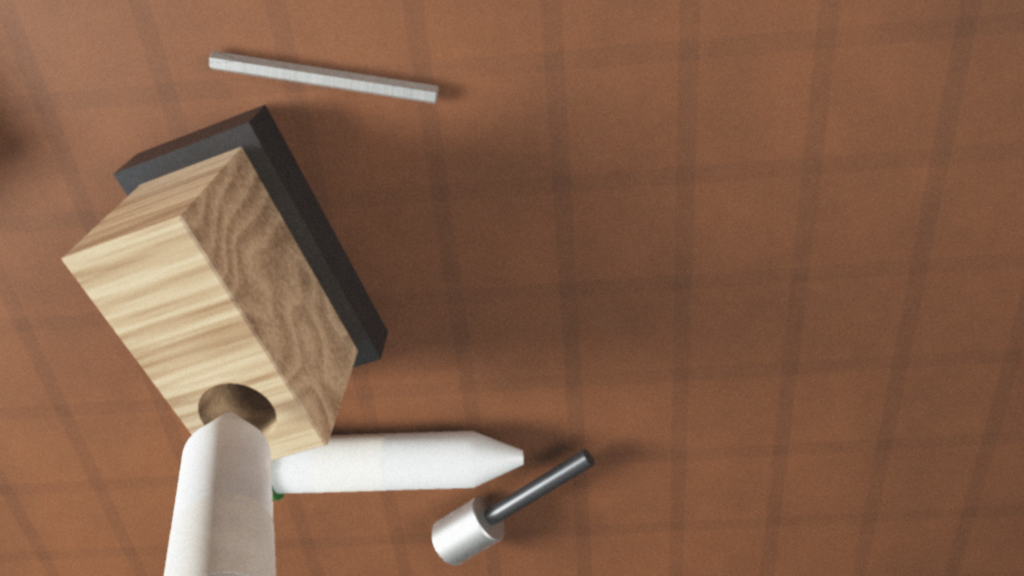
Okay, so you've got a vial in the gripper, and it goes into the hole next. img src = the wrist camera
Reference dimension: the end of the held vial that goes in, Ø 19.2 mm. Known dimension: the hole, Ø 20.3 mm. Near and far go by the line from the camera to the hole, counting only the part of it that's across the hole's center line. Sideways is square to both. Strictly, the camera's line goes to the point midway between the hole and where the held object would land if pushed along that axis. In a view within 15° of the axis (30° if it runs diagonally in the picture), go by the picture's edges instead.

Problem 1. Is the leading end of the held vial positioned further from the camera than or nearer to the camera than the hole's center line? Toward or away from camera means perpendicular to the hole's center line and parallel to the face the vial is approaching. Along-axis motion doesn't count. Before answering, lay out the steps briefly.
Tip at (229, 421), hole at (237, 414)
Gap along the axis ≈ 5.5 mm
Pushed straight in, it lands at (236, 407)
Its miss has a component of 6.2 px nearer to the camera
Scale that way ≈ 2.93 px/mm
Offset = 6.2 / 2.93 = 2.1 mm
Answer: nearer

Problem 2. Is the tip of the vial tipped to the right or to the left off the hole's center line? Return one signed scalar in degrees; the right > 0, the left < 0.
-11

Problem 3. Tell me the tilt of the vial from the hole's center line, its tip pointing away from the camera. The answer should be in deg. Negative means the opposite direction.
18

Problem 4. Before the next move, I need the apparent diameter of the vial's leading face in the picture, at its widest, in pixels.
20 px

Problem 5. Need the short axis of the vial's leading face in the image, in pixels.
17 px

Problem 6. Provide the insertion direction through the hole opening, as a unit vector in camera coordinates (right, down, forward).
[0.02, -0.51, 0.86]

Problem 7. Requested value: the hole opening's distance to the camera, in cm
22.0 cm

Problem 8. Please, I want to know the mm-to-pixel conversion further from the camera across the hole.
2.9

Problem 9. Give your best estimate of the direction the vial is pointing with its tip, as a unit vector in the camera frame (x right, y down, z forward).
[-0.29, -0.33, 0.90]

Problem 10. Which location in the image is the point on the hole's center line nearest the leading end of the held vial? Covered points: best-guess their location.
(230, 428)

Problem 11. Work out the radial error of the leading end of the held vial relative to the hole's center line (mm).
2.3 mm
